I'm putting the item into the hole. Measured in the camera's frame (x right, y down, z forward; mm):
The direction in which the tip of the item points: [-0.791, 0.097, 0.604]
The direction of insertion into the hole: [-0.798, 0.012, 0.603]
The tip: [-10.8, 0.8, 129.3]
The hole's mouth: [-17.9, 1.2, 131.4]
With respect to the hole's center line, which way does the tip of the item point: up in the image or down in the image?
down
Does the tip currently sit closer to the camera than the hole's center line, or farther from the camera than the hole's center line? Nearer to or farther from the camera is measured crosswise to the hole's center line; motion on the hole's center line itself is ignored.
farther
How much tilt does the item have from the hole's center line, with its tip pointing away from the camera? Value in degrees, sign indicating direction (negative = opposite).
0
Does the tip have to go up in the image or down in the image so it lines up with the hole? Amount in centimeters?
down, 0.03 cm
